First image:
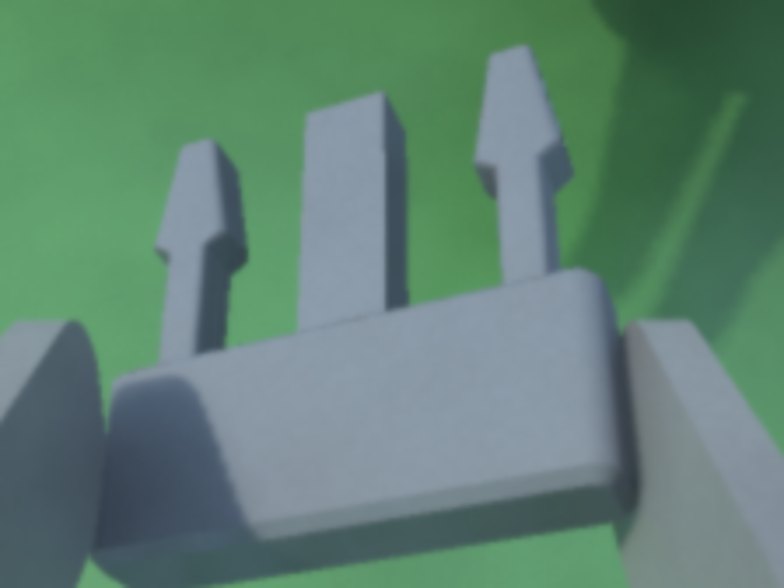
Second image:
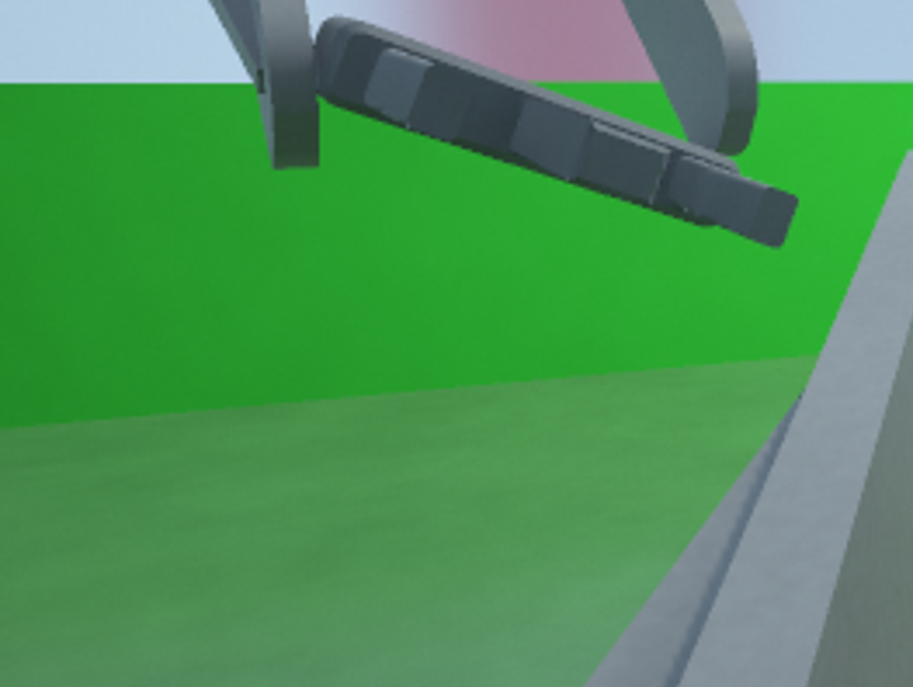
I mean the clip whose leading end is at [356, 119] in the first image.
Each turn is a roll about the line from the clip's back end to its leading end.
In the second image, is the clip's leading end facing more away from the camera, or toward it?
toward
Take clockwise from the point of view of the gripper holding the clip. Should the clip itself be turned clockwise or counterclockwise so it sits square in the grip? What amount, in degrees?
22° clockwise
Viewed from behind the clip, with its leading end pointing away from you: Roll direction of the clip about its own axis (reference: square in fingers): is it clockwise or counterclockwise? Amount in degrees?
22° counterclockwise
